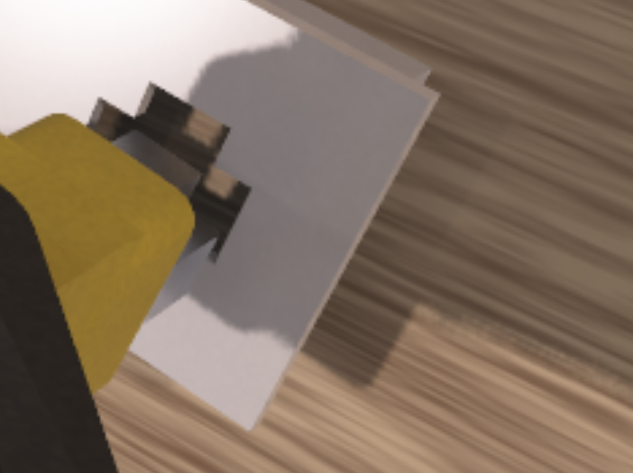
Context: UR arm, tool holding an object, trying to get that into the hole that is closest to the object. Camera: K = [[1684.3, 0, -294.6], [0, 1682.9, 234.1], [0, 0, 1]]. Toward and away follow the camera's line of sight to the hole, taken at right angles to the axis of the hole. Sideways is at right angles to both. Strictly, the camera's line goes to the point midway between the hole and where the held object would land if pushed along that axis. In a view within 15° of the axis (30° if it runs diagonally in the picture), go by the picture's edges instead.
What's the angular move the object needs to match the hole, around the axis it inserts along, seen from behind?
3 degrees counterclockwise

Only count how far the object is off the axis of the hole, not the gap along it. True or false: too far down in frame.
True

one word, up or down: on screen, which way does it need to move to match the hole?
up

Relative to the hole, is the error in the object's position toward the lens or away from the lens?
Away from the lens

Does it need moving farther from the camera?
No.

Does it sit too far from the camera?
Yes.
